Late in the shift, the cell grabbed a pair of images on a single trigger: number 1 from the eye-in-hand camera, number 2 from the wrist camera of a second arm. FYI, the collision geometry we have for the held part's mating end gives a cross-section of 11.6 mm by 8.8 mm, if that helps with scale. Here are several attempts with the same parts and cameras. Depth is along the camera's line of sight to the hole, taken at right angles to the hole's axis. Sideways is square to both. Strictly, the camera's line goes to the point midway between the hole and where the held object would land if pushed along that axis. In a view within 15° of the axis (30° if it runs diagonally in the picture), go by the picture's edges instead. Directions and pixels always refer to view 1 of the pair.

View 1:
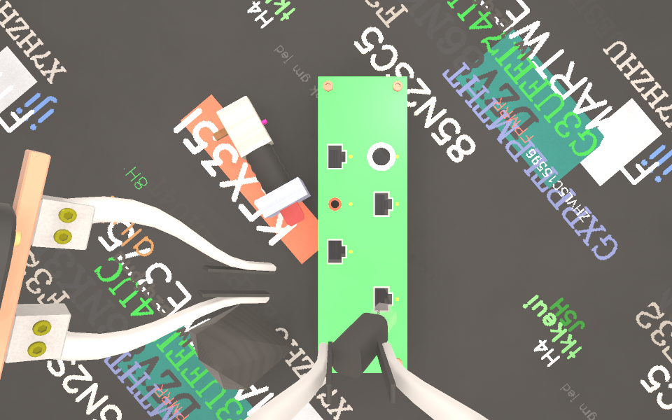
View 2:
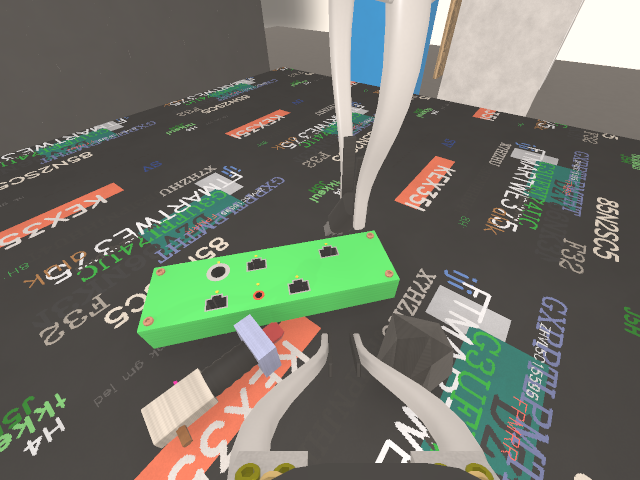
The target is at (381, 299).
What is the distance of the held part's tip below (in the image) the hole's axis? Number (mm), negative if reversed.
2.7
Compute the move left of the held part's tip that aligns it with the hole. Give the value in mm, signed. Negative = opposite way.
0.0
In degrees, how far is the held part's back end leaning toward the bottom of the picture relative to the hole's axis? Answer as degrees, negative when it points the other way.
10
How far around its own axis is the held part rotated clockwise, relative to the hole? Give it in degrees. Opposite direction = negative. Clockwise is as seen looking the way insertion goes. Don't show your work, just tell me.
-1
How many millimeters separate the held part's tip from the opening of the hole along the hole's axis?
21.3 mm

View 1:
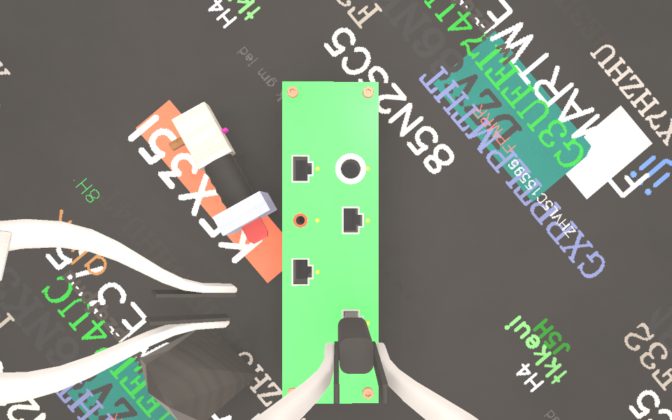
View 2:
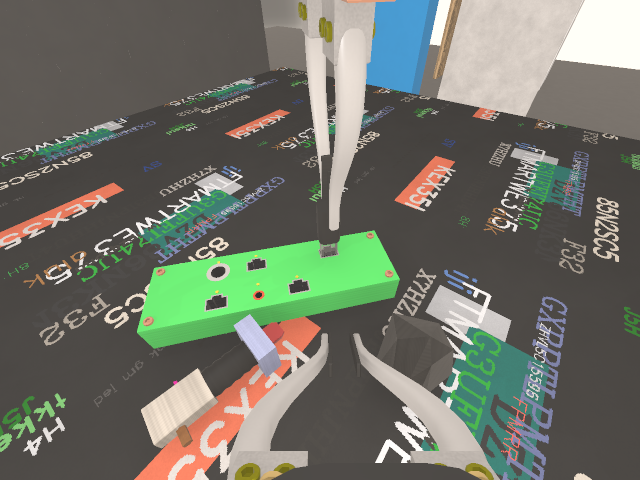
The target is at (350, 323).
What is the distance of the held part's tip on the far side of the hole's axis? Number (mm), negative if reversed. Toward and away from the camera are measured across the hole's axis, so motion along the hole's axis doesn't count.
-0.1
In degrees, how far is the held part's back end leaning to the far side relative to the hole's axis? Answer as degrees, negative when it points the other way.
0
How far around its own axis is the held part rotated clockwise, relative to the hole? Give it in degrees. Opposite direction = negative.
0
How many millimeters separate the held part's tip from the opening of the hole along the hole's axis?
0.2 mm

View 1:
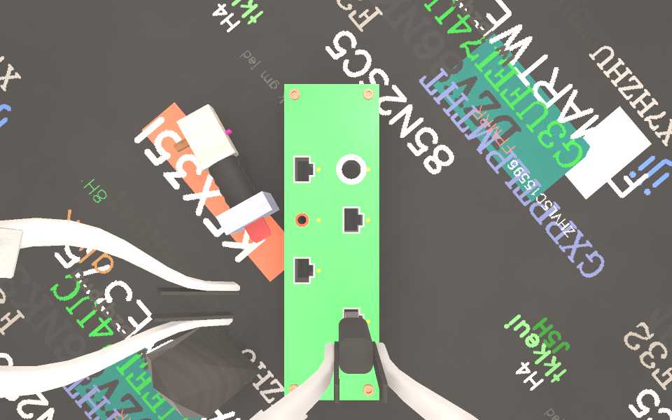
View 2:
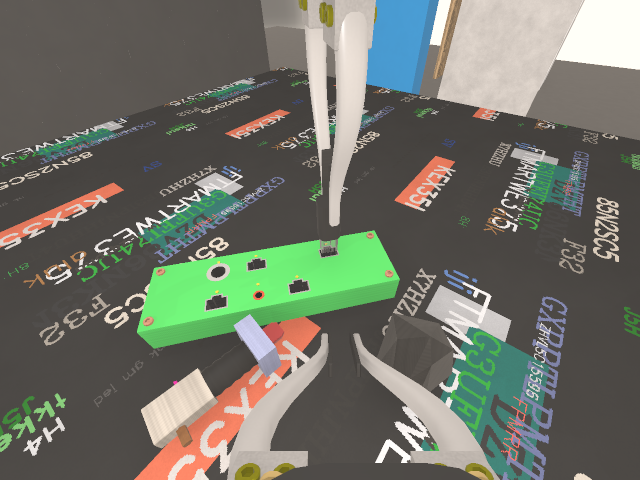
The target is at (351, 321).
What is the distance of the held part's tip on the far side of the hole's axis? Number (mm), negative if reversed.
0.0
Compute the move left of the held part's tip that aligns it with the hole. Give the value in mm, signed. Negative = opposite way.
0.0
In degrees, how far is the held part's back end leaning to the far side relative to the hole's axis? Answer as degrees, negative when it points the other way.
0
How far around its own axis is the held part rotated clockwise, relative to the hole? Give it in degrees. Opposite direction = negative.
0
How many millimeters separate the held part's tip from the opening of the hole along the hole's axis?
3.6 mm

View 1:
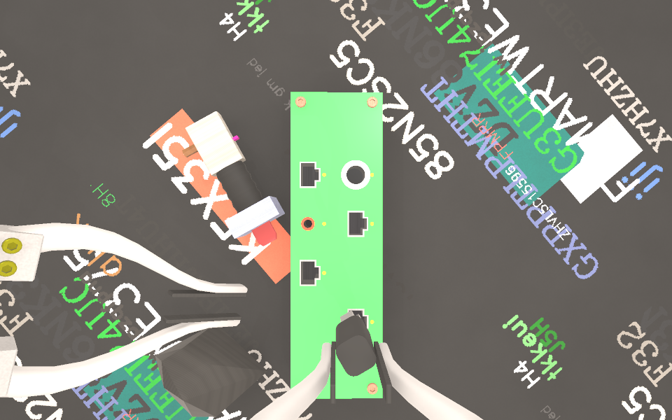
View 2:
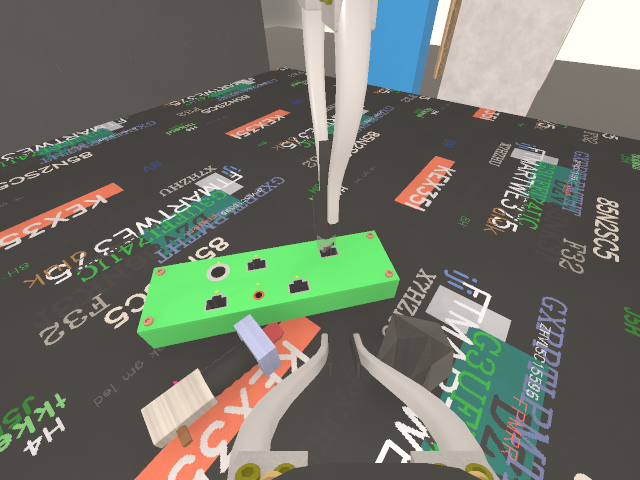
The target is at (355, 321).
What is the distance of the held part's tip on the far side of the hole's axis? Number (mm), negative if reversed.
-2.7
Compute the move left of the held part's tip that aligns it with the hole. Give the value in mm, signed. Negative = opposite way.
-2.3
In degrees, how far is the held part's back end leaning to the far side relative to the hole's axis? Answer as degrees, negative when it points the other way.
0
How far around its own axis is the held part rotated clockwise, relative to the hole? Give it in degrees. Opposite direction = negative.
-30
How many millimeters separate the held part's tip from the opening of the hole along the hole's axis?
9.8 mm

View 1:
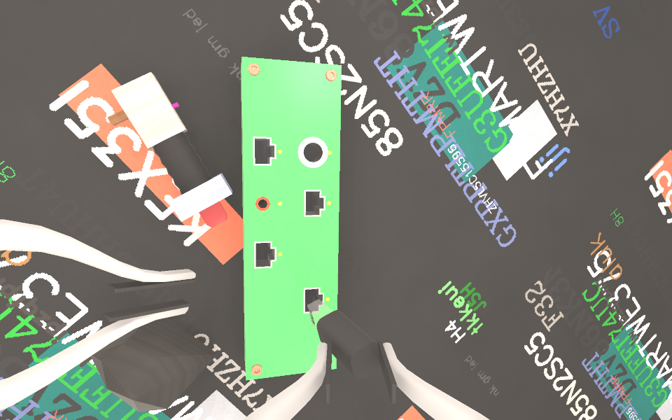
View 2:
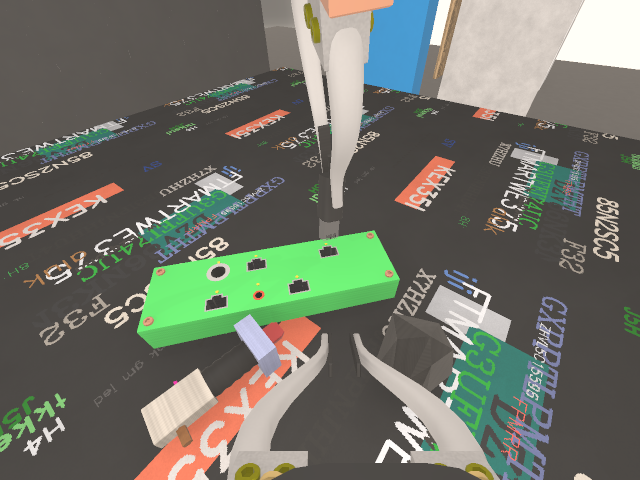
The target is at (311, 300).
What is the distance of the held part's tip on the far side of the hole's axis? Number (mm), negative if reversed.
-1.3
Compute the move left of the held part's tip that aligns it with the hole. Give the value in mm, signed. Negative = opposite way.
-1.2
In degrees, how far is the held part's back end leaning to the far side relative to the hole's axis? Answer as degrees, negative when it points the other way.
14
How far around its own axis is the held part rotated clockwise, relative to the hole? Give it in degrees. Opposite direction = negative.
-17
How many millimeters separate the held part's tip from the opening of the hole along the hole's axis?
16.9 mm

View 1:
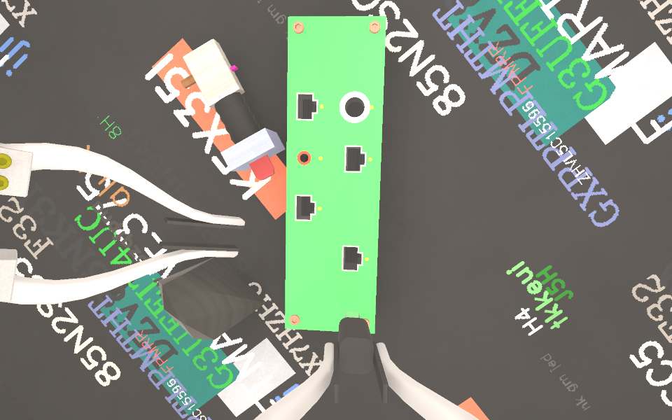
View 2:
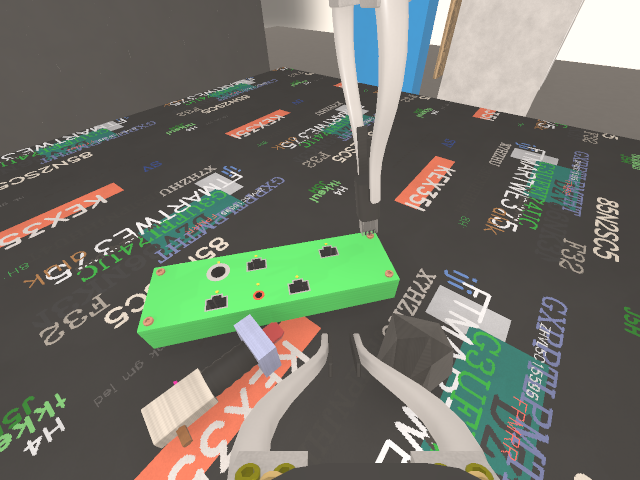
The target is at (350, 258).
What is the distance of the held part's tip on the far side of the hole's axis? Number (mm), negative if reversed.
30.2
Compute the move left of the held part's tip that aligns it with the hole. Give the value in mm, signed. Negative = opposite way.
5.1
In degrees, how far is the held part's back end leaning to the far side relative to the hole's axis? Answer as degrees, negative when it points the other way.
-7
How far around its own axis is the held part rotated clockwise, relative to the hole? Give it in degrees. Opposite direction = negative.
2
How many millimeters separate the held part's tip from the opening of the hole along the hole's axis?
12.1 mm
